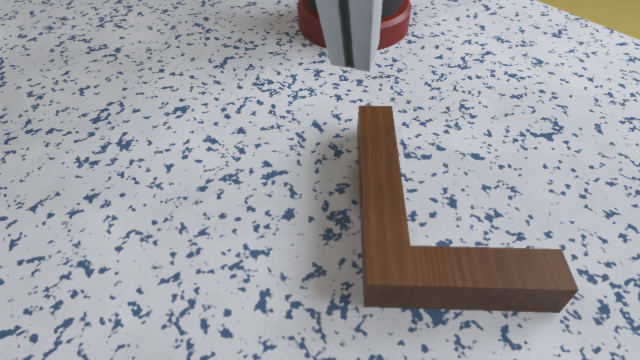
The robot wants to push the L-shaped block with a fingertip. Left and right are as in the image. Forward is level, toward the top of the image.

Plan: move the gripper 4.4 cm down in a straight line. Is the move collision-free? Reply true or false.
true
